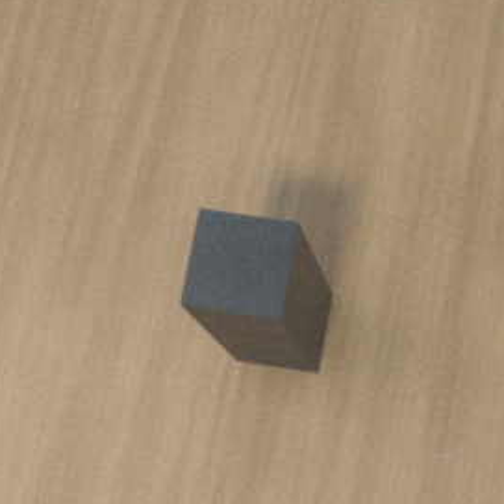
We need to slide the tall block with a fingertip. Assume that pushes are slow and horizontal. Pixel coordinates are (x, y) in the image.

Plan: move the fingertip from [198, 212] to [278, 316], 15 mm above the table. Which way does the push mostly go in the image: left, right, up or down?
down

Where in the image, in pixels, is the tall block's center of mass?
[264, 298]

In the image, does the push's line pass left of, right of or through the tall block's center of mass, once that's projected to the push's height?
Through it

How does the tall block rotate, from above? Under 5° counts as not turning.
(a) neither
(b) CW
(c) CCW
a
